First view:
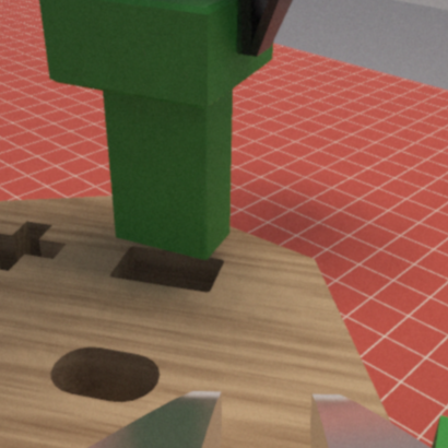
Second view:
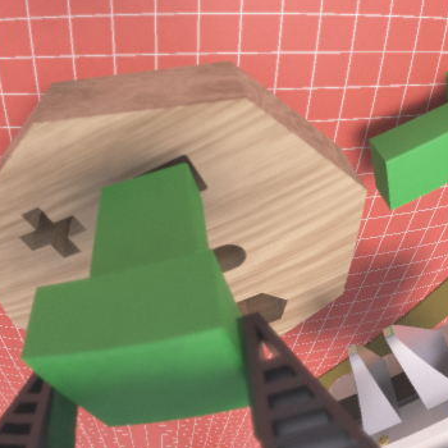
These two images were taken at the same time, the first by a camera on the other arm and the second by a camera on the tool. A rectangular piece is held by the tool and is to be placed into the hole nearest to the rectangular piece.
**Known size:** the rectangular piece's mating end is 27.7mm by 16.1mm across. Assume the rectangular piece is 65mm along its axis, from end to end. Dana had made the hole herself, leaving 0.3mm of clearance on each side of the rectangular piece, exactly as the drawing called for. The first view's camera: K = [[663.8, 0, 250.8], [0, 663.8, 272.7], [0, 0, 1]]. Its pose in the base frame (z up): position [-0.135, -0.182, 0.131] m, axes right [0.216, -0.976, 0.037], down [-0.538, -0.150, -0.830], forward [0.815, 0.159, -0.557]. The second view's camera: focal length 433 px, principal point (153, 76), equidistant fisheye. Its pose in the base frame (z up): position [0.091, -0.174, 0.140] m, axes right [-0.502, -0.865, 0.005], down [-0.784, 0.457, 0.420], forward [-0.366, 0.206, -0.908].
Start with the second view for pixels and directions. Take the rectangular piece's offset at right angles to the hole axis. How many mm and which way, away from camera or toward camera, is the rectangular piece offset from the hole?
4.3 mm toward the camera.
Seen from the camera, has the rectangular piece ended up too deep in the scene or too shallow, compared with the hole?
Too shallow
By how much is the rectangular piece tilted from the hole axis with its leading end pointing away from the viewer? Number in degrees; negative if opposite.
0
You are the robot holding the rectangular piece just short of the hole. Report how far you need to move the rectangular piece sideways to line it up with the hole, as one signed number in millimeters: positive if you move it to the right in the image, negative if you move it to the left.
+2.3 mm
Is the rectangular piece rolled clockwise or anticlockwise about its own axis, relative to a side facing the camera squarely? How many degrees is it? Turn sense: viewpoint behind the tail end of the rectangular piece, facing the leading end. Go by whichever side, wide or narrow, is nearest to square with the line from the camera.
anticlockwise, 21°
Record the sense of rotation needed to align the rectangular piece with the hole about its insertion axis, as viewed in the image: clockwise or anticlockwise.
anticlockwise
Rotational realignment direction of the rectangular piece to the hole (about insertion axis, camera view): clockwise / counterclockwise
counterclockwise
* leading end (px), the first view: (173, 234)
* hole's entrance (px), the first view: (168, 268)
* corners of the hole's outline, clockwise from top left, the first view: (130, 245), (225, 259), (209, 292), (108, 276)
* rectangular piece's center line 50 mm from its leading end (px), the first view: (167, 50)
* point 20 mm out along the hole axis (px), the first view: (165, 203)
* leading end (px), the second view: (152, 194)
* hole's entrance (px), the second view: (159, 188)
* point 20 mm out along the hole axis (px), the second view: (160, 231)
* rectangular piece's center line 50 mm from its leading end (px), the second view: (152, 334)
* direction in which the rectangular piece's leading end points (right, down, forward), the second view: [-0.01, -0.42, 0.91]
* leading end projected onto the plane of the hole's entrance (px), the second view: (152, 178)
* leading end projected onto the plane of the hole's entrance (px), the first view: (174, 258)
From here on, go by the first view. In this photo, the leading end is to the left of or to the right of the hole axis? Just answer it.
right
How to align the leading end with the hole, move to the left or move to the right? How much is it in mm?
left, 1.7 mm
